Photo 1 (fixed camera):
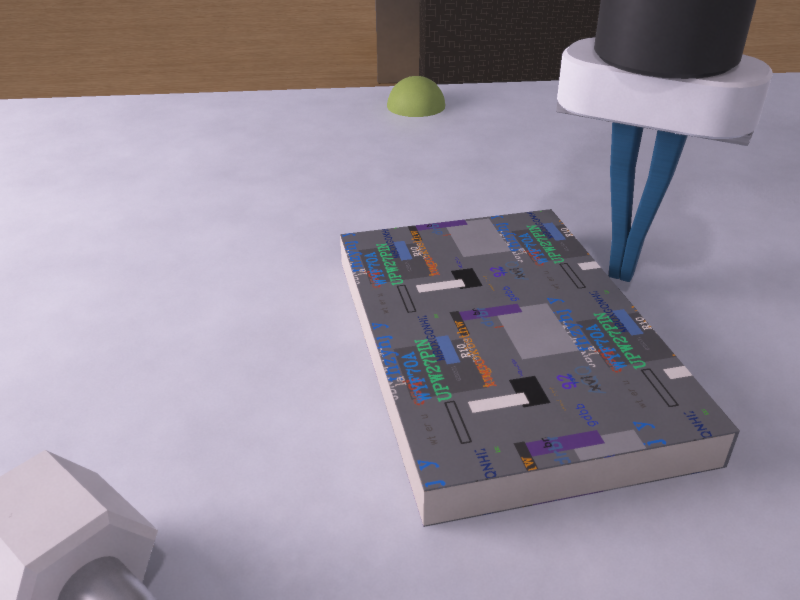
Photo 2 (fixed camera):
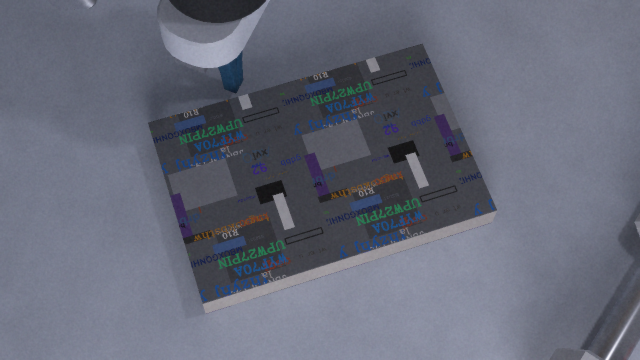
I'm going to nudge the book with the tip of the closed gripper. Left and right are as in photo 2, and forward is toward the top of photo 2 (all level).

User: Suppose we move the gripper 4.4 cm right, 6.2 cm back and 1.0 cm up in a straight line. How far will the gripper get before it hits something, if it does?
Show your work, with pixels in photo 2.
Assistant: Path of the gripper's tip: [233, 84] to [293, 155]
Height above the table: 1.1 cm to 2.1 cm
After 1.0 cm, a finger hits the book at [242, 95].
Answer: About 1.0 cm
